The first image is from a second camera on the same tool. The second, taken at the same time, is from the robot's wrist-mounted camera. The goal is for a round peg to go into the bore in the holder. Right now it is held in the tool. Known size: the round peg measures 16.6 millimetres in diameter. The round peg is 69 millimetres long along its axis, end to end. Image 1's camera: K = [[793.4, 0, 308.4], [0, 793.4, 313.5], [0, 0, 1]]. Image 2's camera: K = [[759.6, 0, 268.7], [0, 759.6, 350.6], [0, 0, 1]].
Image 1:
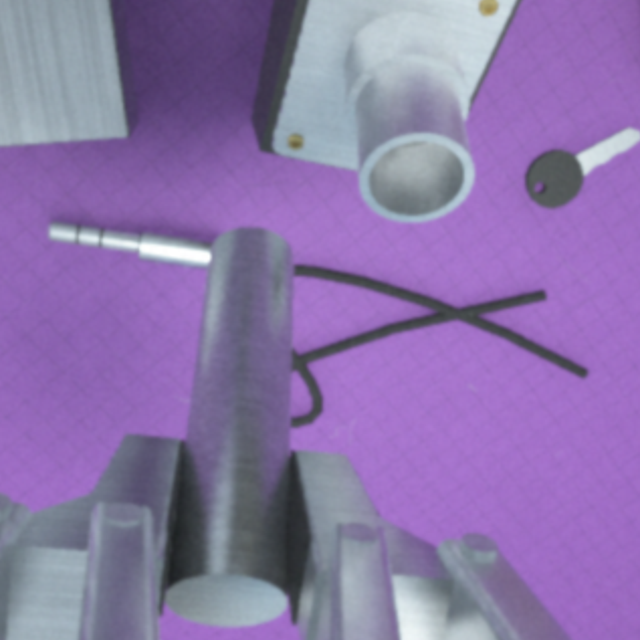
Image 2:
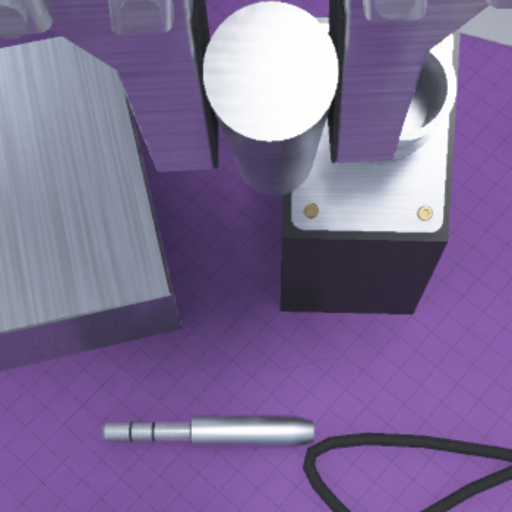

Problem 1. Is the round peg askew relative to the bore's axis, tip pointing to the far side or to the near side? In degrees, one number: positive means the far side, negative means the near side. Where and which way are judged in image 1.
3
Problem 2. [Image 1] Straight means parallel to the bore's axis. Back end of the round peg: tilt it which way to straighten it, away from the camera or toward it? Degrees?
Away from the camera, 3°
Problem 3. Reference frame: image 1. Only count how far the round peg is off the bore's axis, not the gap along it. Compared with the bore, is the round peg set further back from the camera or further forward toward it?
Further back
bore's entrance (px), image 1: (416, 180)
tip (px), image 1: (251, 259)
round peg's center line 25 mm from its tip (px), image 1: (244, 355)
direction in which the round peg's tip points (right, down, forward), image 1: [0.00, -0.72, 0.69]
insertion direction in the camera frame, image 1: [0.01, -0.76, 0.65]
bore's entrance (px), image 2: (406, 88)
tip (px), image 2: (275, 155)
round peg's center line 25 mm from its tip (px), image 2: (274, 135)
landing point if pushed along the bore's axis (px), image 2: (275, 161)
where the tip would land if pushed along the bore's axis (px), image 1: (255, 214)
